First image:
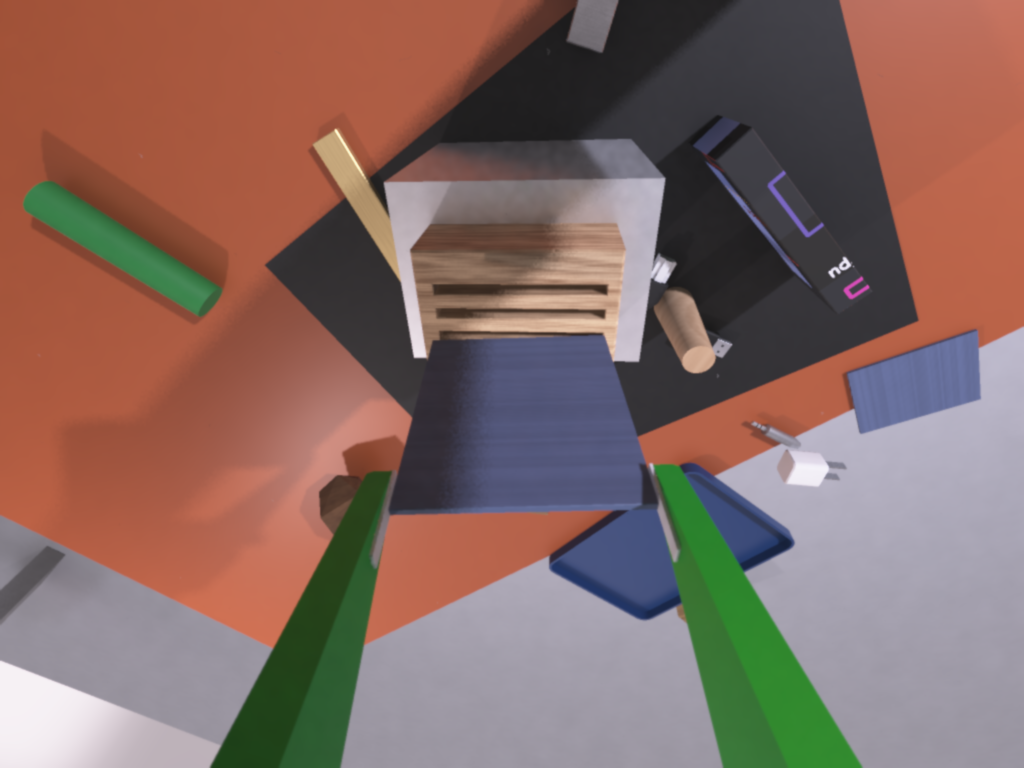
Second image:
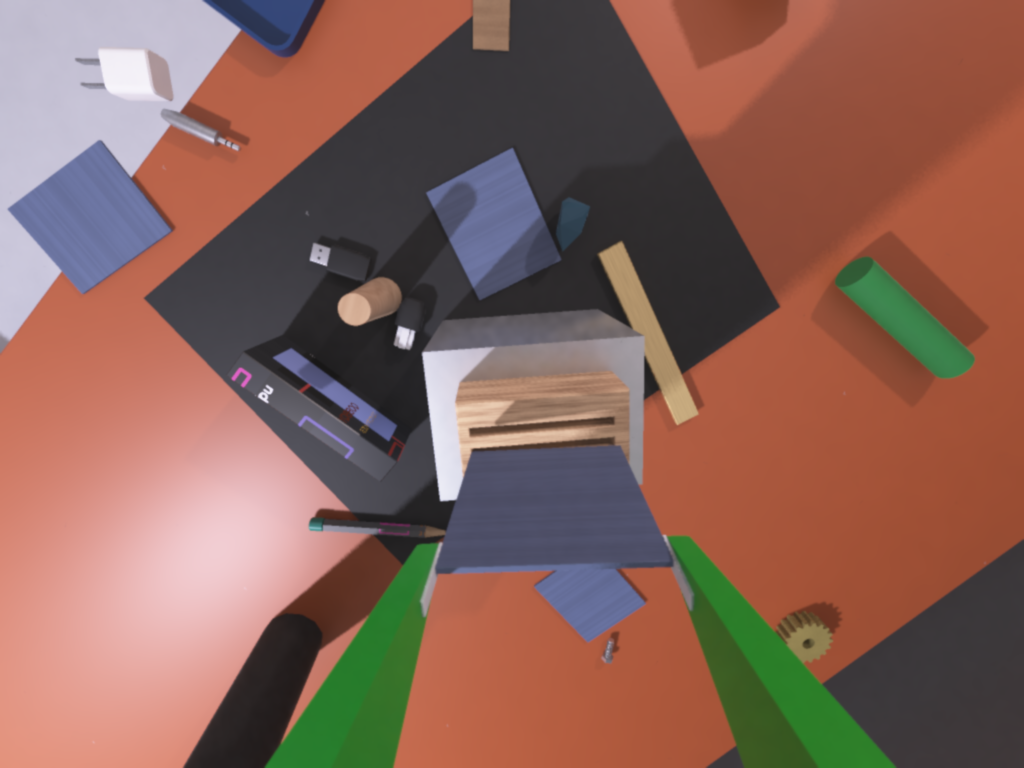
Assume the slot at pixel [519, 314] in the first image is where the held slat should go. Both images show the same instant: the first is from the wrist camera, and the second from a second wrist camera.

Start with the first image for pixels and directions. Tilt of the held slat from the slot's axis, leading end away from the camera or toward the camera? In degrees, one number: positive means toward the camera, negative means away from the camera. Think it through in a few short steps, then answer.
If it were straight, the held slat would be seen about 30° from end-on
It's seen about 31° from end-on
Its tail end leans 31 - 30 = 1° away from the camera, so its leading end points toward the camera
Final answer: 1
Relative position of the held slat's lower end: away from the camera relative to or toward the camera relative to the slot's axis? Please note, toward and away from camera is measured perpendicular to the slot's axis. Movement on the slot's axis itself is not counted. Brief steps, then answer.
The first image: leading end at (518, 339), slot at (519, 314)
The second image: leading end at (545, 450), slot at (543, 447)
Let g be the gap along the axis, d the offset away from the first image's camera, and s the offset to the right in the first image
s ≈ 1.1 mm
In the first image it looks 9.6 mm out along the axis: 0.45 g + 0.89 d - 0.01 s = 9.6
In the second image it looks 1.6 mm out along the axis: 0.42 g - 0.85 d - 0.31 s = 1.6
Solving: g = 13.1 mm, d = 4.2 mm
Final answer: away
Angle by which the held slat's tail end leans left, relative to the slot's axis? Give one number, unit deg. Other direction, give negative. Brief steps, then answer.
Leading end at (518, 339)
50 mm back along its center line: (520, 427)
If it were straight, that would be at (505, 424)
The difference has a component of 15.2 px right
At about 3.43 px/mm, that's 15.2 / 3.43 = 4.4 mm
Its tail end leans asin(4.4 / 50) = 5° that way, so its leading end points left
Final answer: -5
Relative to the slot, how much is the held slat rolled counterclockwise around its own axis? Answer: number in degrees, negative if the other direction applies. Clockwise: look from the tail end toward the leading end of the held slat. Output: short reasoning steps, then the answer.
Across its leading end, its midline runs from (434, 342) to (602, 337)
Matched to the slot, that would run from (434, 342) to (602, 337)
So it's rolled about 0°
Final answer: 0
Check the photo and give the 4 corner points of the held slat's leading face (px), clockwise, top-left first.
(434, 339), (602, 335), (602, 340), (435, 344)
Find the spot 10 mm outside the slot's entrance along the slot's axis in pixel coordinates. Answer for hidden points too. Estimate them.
(517, 325)
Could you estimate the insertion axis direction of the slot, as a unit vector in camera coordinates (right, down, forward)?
[0.08, -0.57, 0.82]
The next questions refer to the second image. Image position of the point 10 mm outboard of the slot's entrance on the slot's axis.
(545, 456)
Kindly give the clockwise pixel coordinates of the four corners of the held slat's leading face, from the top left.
(472, 451), (618, 445), (618, 449), (473, 456)
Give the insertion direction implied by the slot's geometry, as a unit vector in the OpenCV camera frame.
[-0.04, -0.28, 0.96]
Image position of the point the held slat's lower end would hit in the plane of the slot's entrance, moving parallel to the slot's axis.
(542, 438)
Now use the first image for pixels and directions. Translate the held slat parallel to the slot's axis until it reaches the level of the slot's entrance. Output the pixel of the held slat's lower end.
(520, 323)
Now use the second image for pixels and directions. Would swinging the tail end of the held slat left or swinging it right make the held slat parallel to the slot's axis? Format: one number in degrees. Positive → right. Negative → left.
5
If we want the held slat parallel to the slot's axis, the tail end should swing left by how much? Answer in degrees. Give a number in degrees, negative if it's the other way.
-5
